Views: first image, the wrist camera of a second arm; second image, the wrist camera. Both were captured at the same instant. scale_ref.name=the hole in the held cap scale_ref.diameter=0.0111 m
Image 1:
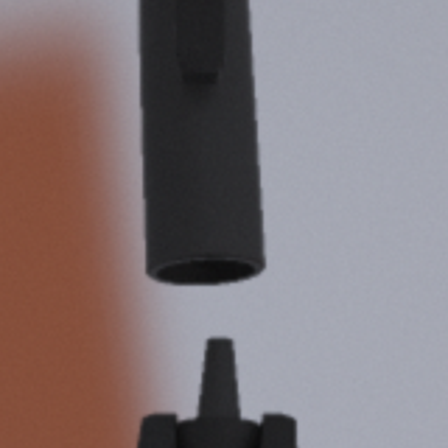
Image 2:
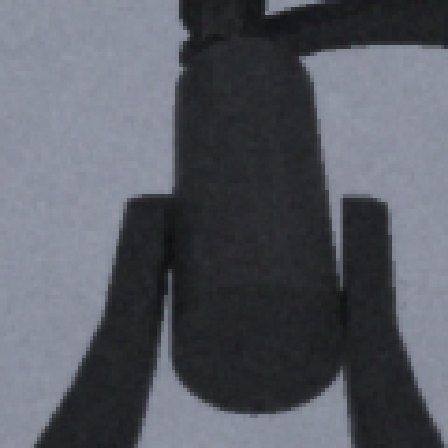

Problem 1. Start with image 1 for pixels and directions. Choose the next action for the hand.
Swing the held cap's rear end 4° right and 4° farther from the camera, pivoting on its leading end. Shift the held cap 1.7 mm right and 3.2 mm farther from the camera. Then guide it straight on.

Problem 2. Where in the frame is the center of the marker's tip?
(219, 340)

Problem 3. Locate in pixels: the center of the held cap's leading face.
(206, 272)

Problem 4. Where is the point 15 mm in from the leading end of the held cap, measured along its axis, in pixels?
(200, 146)

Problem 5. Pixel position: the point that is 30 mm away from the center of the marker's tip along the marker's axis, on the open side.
(224, 102)

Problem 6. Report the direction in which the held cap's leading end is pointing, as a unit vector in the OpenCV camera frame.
[0.06, 0.99, -0.12]

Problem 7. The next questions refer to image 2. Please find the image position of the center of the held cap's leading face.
(244, 96)

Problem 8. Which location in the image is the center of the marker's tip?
(216, 48)

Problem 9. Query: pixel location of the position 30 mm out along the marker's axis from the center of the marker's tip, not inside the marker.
(193, 204)

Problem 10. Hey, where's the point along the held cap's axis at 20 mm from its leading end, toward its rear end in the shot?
(251, 219)

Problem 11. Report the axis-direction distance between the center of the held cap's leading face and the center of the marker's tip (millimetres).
7.0

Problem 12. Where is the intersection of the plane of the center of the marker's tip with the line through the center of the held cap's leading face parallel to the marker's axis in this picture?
(247, 65)

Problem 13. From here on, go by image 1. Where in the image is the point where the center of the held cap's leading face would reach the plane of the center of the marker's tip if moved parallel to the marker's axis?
(204, 333)
